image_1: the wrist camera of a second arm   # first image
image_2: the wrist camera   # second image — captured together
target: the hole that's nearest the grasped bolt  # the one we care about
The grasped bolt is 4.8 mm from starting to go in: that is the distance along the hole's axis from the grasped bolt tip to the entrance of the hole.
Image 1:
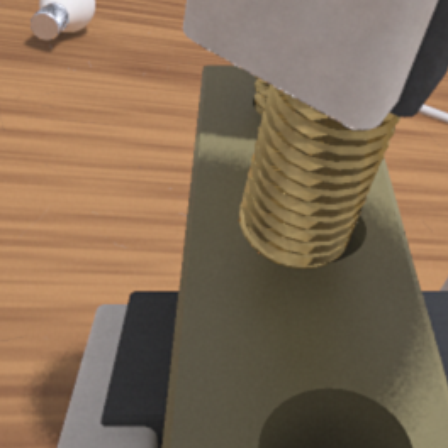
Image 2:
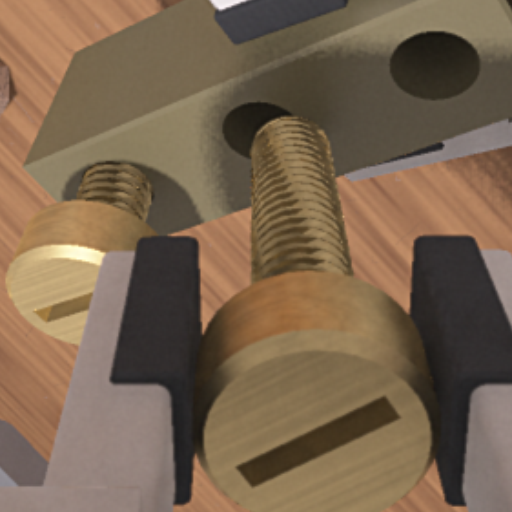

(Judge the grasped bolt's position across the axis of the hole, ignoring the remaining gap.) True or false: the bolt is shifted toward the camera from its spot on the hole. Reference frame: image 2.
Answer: True

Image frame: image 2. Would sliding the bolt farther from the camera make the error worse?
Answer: No

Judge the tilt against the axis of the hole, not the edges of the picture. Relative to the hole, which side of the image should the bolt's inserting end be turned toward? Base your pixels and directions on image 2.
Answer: Right

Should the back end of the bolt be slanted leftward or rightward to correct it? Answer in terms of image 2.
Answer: It should be slanted leftward.

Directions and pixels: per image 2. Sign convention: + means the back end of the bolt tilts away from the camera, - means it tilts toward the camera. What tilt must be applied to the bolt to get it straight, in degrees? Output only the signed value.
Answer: +16

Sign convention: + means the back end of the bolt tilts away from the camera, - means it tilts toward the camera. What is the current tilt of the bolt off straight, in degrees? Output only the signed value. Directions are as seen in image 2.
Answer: -16
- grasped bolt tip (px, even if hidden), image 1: x=294, y=223
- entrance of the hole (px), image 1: x=310, y=227
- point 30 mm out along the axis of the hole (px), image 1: x=318, y=42
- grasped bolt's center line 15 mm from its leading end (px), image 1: x=318, y=150
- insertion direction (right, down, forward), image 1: [0.00, 0.89, 0.46]
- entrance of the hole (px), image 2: x=262, y=132
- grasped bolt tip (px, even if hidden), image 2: x=290, y=150
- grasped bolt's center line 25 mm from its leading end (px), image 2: x=297, y=223
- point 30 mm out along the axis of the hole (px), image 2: x=243, y=252
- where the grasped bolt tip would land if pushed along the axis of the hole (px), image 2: x=292, y=133
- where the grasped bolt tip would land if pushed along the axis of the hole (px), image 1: x=293, y=251

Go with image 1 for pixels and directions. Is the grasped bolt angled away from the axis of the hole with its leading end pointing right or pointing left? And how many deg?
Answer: 11° left
